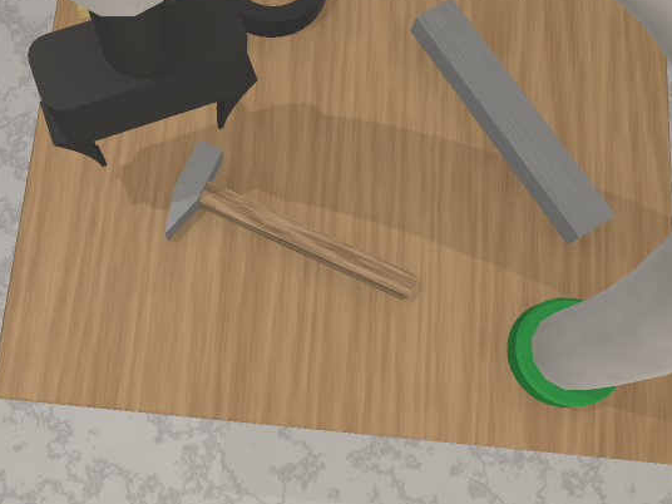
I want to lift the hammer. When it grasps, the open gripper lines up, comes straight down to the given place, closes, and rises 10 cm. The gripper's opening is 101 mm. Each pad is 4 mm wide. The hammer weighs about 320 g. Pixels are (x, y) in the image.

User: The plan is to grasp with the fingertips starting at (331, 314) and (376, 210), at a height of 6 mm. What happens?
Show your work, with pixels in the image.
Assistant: Way in: clear.
The fingers overlap it by 11 mm from their tips.
Width at the pads: 20 mm
Once gripped, the pads press on it head-on.
Weight: about 320 g
Center of mass: (207, 191), 140 mm horizontally from the middle of where it's gripped
That's more twist than the pads can resist.
Answer: It swings in the fingers, since they grip too far from its center of mass.
